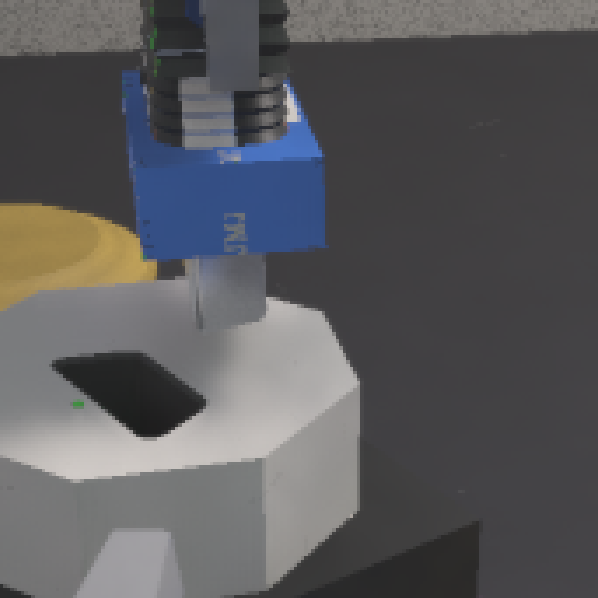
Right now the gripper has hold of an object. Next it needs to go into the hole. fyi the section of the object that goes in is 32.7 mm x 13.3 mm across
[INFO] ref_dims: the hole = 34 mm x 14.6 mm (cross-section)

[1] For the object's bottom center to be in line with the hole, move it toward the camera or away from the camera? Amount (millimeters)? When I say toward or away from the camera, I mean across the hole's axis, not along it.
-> Toward, 19.1 mm

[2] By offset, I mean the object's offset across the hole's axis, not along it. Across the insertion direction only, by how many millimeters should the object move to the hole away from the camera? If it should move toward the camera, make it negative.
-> -19.1 mm

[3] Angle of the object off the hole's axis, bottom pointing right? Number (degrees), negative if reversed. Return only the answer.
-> 1

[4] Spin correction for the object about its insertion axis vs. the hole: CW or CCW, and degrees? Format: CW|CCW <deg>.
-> CCW 27

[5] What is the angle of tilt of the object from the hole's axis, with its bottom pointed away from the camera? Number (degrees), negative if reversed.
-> -2

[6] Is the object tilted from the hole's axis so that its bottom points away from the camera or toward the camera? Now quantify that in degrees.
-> Toward, 2°

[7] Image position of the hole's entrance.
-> x=134, y=388

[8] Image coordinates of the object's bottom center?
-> x=225, y=297

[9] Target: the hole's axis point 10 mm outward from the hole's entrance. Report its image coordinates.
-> x=131, y=338

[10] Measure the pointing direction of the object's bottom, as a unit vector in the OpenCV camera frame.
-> [-0.01, 0.90, 0.44]

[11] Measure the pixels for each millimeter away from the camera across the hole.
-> 2.6

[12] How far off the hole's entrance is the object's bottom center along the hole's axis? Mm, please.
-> 8.1 mm

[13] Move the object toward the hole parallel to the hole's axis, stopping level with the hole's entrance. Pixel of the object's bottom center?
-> x=227, y=336

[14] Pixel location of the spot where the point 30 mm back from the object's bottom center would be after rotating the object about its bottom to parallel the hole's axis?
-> x=220, y=146

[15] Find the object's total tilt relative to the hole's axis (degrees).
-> 2°
